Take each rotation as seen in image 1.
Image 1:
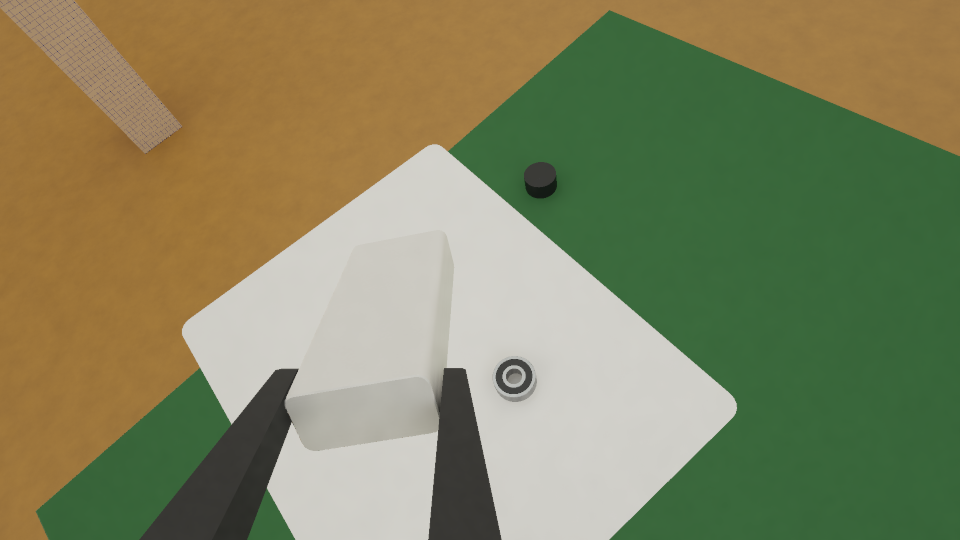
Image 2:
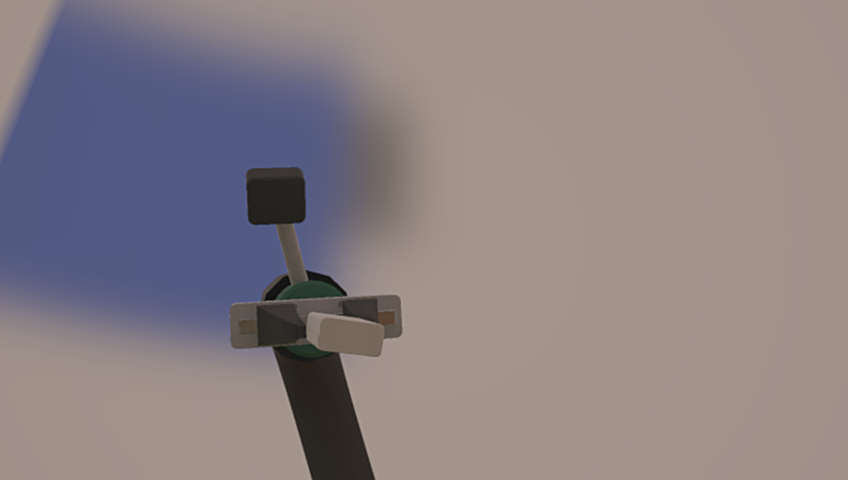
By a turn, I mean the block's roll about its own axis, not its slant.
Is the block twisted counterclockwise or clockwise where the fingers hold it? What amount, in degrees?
counterclockwise, 11°
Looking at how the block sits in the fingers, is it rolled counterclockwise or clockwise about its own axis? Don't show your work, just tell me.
counterclockwise
